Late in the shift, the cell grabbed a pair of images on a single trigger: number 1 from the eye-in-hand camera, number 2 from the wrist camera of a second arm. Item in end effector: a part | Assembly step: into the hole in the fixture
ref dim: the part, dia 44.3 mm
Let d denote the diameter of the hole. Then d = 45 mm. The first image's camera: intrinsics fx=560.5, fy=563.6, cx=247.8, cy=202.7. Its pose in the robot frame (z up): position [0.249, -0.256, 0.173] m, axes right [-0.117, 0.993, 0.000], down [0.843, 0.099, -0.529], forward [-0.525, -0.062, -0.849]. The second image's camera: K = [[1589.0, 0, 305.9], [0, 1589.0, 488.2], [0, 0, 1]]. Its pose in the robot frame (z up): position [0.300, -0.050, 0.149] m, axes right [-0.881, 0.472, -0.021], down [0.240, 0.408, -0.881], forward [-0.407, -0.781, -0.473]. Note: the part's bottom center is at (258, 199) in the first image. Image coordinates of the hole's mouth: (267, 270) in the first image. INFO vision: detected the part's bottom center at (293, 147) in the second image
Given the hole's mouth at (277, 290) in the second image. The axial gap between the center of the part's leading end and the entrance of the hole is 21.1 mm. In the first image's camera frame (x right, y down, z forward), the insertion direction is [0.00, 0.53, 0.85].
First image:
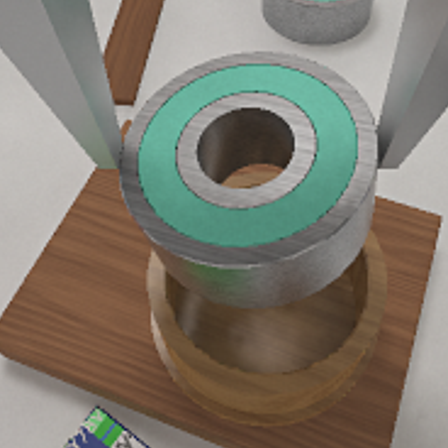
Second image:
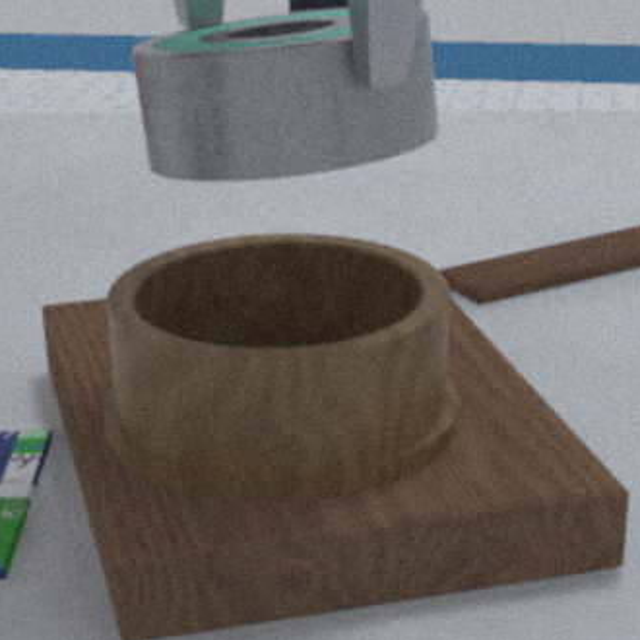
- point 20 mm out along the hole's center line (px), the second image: (273, 164)

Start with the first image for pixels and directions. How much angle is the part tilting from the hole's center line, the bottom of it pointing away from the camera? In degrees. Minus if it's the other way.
1.6

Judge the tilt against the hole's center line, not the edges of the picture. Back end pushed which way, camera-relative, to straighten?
Away from the camera.

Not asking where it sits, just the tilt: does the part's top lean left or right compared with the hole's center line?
left
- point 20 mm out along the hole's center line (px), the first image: (270, 226)
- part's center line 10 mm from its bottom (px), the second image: (285, 81)
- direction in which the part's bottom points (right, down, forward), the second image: [0.12, 0.92, 0.38]
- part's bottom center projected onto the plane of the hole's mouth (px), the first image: (256, 249)
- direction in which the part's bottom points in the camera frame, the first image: [0.14, 0.51, 0.85]
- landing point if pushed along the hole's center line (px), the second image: (297, 278)

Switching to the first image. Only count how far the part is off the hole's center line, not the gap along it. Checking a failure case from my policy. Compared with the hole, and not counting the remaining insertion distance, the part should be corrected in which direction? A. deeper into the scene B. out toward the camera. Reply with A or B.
B

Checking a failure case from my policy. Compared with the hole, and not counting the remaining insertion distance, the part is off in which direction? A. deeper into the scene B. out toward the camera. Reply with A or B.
A
